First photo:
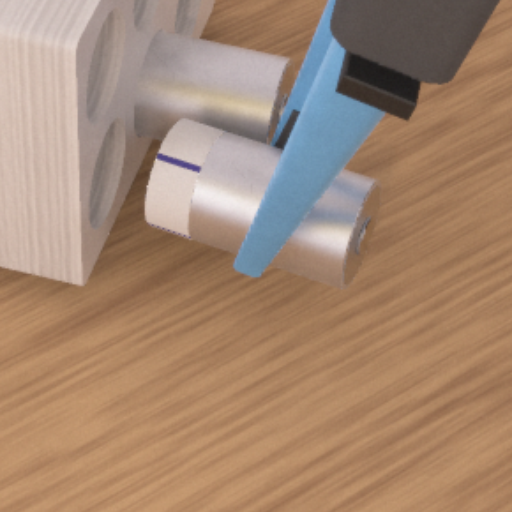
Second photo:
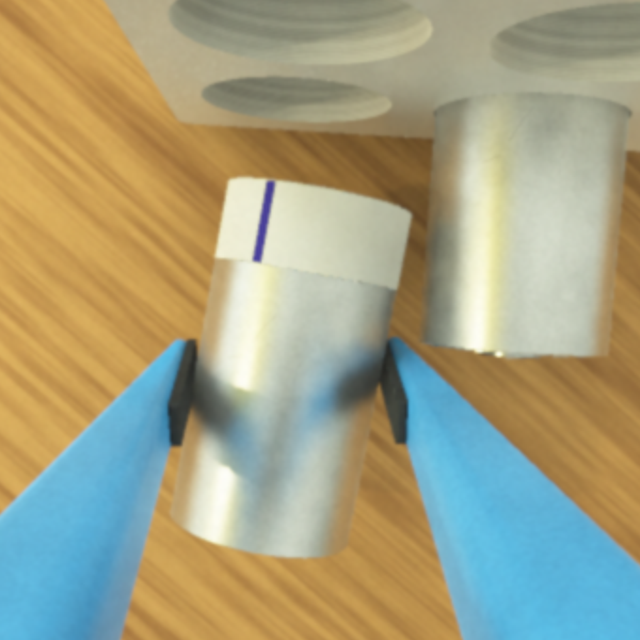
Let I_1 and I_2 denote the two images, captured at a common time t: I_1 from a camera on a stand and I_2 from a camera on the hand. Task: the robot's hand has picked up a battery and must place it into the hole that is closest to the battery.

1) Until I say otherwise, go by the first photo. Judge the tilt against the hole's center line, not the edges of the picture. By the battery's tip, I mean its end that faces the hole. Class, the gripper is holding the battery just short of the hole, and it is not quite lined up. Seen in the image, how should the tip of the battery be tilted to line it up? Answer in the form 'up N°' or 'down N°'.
down 5°
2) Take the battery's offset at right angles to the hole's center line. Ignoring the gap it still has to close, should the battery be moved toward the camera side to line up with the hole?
Yes
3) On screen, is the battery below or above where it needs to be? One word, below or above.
above
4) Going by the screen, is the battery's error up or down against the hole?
The error is up on the screen.
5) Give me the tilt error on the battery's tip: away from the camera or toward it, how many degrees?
Away from the camera, 5°
